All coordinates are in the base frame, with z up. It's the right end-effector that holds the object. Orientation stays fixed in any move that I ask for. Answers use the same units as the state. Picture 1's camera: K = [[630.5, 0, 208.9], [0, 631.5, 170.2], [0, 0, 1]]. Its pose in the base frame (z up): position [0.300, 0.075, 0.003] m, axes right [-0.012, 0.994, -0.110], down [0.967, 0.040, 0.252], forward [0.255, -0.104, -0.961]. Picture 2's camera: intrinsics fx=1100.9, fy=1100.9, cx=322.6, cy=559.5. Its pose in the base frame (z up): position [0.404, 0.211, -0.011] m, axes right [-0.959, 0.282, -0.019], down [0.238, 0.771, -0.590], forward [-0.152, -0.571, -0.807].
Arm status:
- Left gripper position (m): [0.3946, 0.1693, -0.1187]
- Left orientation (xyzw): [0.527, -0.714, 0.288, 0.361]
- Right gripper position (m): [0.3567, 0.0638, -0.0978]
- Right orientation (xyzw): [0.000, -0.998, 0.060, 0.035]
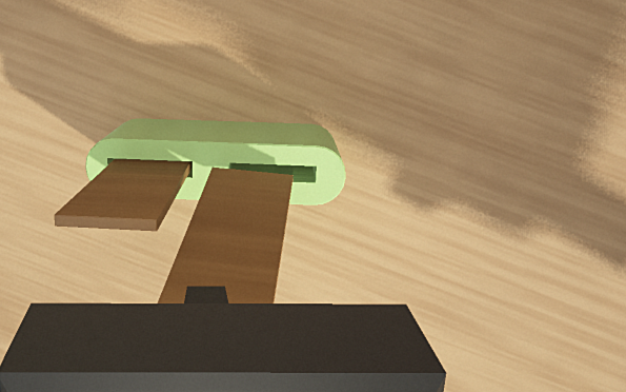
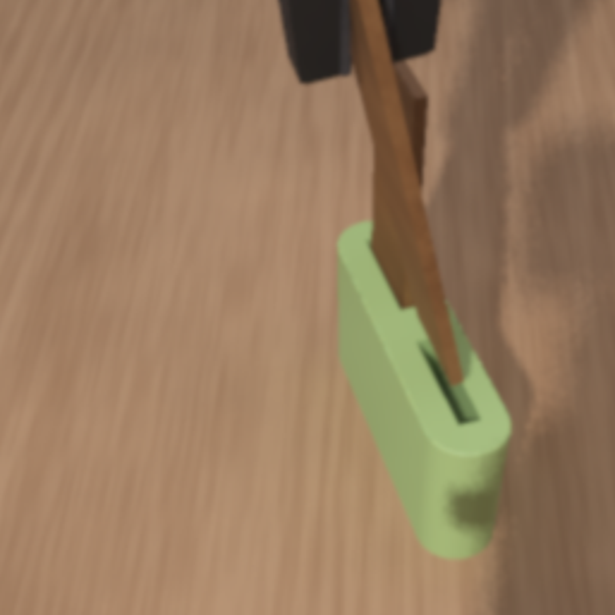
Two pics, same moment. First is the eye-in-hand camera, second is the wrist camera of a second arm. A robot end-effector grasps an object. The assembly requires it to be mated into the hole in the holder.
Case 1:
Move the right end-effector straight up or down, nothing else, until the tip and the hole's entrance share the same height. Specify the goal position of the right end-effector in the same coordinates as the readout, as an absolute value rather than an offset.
[0.3567, 0.0638, -0.1010]

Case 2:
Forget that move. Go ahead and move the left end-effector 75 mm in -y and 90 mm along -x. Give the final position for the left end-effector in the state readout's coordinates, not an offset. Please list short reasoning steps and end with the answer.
Now at [0.3946, 0.1693, -0.1187]
Move by [-0.0900, -0.0750, 0.0000]
x: 0.3946 - 0.0900 = 0.3046
y: 0.1693 - 0.0750 = 0.0943
z: -0.1187 + 0.0000 = -0.1187
So: [0.3046, 0.0943, -0.1187]
